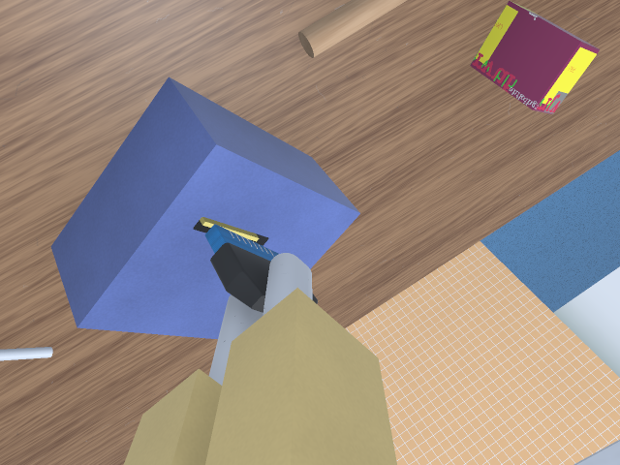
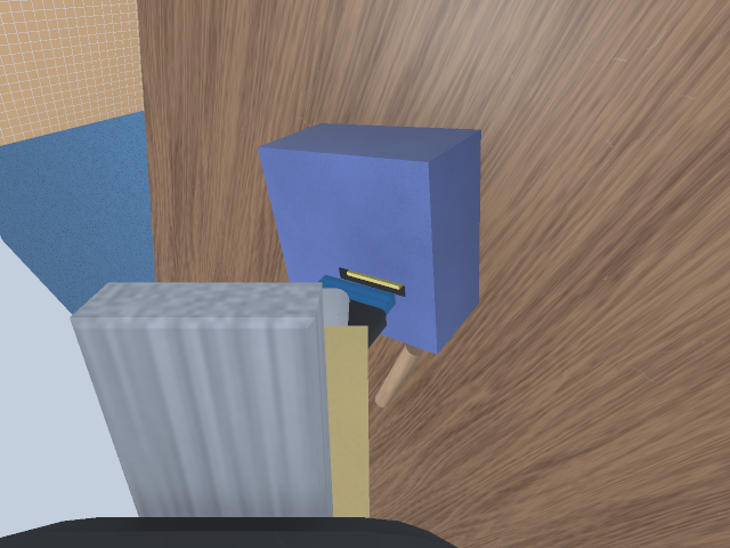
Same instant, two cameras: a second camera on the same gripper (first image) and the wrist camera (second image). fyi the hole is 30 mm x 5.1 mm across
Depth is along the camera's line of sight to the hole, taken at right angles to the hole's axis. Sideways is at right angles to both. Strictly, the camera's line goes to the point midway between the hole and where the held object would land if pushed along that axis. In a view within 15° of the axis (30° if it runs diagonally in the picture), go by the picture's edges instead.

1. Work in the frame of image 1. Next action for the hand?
Swing the held object's back end 6° away from the camera, pivoting on its leading end. Twist it 4° counterclockwise, as seen from its back end. Shift the held object 1.0 mm left and 0.9 mm towards the camera. Then slide it straight in.
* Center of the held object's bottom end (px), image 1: (244, 245)
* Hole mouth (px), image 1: (233, 233)
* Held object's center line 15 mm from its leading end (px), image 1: (264, 277)
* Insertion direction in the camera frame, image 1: [-0.50, -0.66, 0.57]
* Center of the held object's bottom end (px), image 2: (359, 288)
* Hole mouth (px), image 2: (370, 281)
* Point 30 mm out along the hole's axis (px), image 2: (317, 325)
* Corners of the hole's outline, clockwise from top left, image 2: (338, 266), (404, 285), (405, 297), (340, 278)
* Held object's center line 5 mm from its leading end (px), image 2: (352, 296)
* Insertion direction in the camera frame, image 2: [0.59, -0.47, 0.66]
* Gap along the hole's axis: 5.4 mm
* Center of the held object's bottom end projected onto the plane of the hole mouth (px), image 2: (368, 281)
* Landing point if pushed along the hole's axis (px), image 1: (237, 233)
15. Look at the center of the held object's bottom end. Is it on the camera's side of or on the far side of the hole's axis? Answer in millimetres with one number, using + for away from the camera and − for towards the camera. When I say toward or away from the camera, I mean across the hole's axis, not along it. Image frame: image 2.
+1.2
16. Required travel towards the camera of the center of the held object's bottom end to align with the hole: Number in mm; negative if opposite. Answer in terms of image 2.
+1.2
